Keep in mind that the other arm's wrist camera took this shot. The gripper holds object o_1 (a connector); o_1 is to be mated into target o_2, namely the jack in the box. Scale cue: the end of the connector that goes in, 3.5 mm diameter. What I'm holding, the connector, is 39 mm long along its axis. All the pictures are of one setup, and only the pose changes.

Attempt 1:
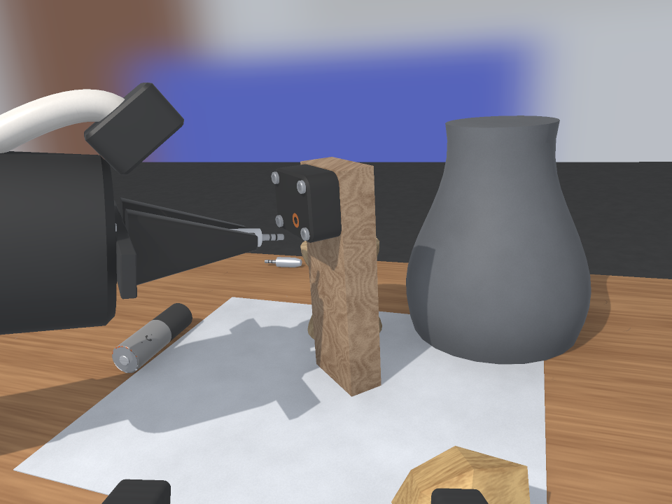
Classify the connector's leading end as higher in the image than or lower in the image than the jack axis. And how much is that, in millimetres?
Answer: 7.6 mm lower

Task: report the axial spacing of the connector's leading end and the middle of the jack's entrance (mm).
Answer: 6.7

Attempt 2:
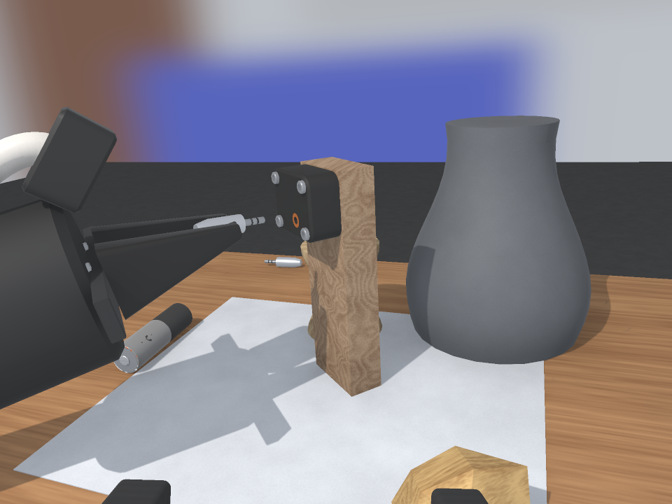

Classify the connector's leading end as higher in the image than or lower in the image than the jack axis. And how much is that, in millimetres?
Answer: 3.7 mm higher

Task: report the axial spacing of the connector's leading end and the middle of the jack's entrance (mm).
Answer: 17.7

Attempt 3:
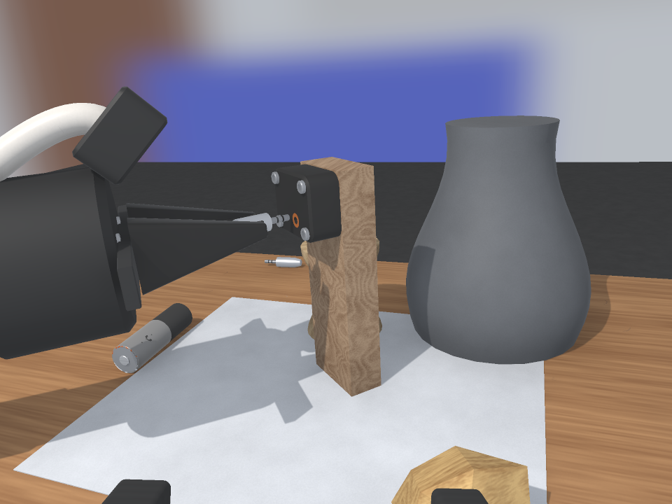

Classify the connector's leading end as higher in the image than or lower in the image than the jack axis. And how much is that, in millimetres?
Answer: 2.5 mm higher

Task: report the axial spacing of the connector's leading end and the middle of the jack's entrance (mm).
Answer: 2.2

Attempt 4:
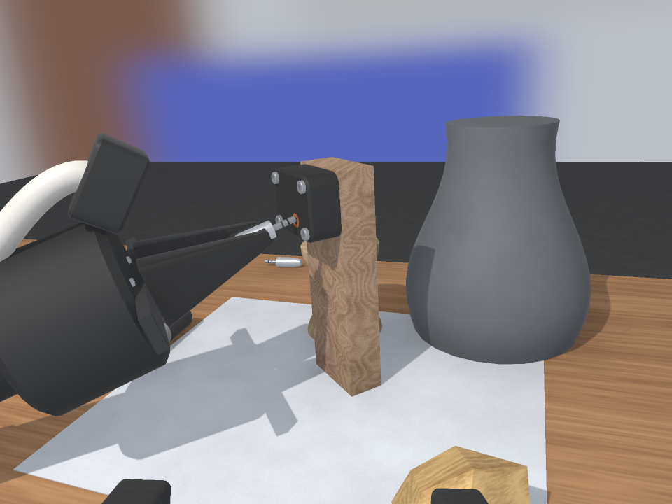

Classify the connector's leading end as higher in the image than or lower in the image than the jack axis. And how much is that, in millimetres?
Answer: 1.2 mm higher

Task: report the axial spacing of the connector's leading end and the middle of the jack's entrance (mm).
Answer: 0.8

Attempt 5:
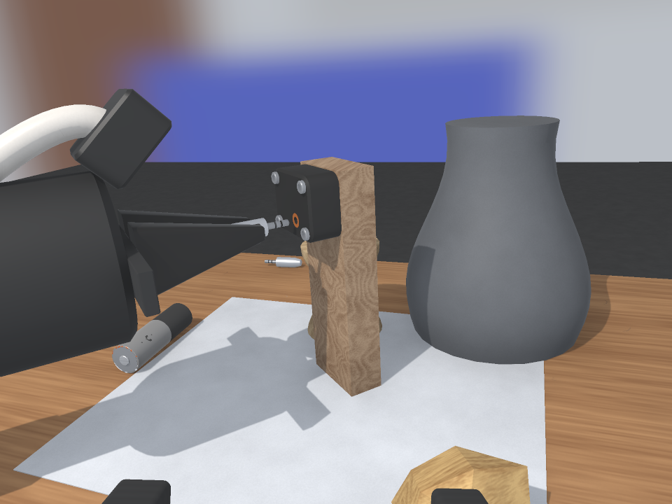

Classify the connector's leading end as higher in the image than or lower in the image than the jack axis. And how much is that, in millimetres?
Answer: 0.2 mm lower

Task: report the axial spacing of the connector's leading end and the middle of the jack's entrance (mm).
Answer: 4.5

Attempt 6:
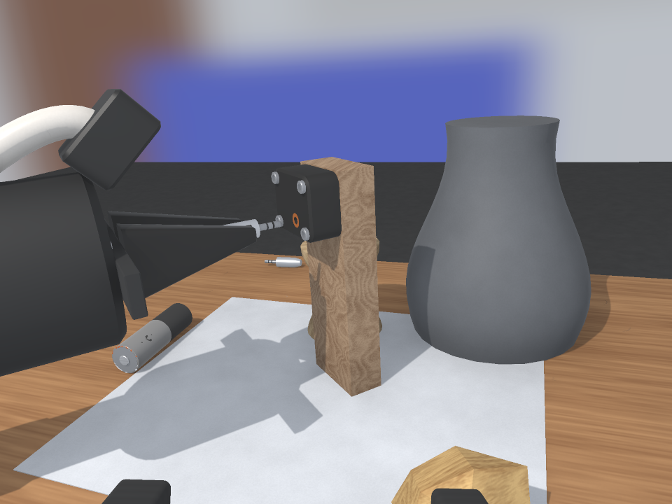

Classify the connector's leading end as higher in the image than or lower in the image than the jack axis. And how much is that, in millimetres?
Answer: 0.0 mm

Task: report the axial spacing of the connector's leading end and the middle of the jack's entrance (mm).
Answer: 9.2
